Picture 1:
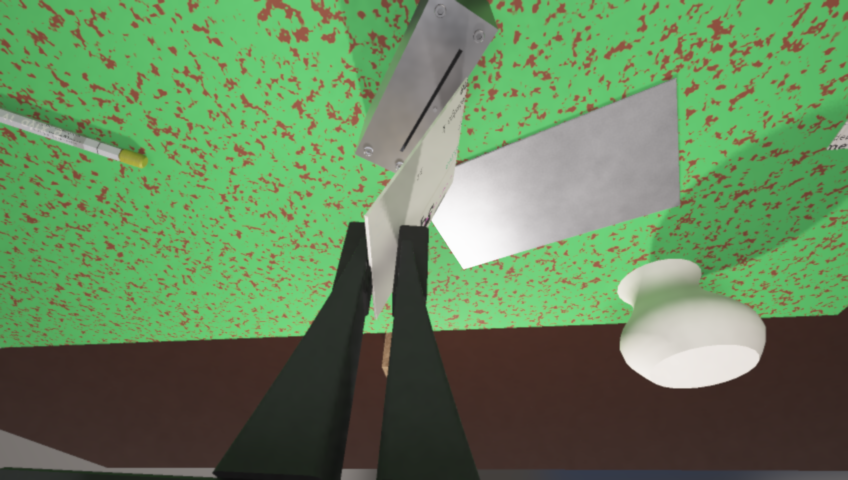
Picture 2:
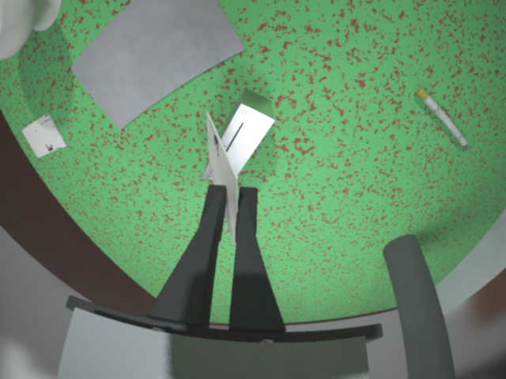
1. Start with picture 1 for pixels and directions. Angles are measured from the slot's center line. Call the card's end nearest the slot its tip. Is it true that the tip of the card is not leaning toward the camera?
No
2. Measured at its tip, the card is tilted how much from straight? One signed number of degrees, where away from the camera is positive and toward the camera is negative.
-1.5°
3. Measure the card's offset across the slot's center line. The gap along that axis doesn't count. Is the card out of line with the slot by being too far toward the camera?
No
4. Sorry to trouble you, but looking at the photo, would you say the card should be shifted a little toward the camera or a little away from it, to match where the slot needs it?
toward
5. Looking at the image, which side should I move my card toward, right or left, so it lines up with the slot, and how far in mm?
Left, 14 mm
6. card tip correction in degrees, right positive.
-20.3
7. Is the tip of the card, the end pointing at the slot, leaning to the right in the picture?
Yes
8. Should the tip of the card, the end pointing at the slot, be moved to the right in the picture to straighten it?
No
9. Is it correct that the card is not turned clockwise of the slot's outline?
Yes
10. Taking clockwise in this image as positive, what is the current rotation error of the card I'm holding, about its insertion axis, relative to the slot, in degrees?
-25.1°
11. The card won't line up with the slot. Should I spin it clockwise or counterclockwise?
Spin it 25.1° clockwise.
